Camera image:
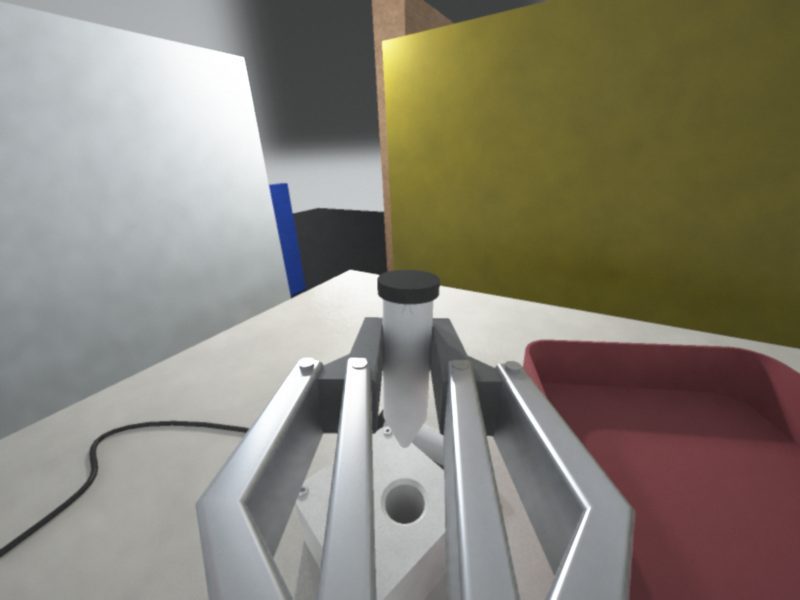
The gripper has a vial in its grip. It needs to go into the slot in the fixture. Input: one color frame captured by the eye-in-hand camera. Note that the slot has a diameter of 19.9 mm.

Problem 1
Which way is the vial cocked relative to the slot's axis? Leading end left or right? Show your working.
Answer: Leading end at [404, 443]
50 mm back along its center line: [406, 346]
If it were straight, that would be at [400, 350]
The difference has a component of 6.7 px right
At about 2.56 px/mm, that's 6.7 / 2.56 = 2.6 mm
Its rear end leans asin(2.6 / 50) = 3° that way, so its leading end points left
Answer: Left
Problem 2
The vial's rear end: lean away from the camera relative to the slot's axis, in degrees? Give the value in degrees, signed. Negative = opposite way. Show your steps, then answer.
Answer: If it were straight, the vial would be seen about 41° from end-on
It's seen about 44° from end-on
Its rear end leans 44 - 41 = 3° away from the camera, so its leading end points toward the camera
Answer: 3
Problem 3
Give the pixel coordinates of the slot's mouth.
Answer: [404, 500]
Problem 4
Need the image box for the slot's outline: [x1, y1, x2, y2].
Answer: [384, 481, 424, 521]
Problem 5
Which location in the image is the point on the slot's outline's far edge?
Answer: [403, 481]
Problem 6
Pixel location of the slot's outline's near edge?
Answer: [405, 521]
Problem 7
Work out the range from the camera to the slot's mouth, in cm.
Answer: 18.8 cm
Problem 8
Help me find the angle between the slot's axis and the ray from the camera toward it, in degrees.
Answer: 34°
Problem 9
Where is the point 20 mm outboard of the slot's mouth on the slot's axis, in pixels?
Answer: [403, 472]
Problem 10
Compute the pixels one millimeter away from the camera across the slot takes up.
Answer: 2.0
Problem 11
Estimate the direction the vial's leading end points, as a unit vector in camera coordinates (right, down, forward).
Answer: [-0.01, 0.93, 0.37]
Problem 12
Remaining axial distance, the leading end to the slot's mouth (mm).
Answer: 36.7 mm
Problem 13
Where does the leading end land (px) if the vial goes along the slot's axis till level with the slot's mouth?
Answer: [406, 496]
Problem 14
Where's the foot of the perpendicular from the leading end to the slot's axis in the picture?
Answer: [402, 447]
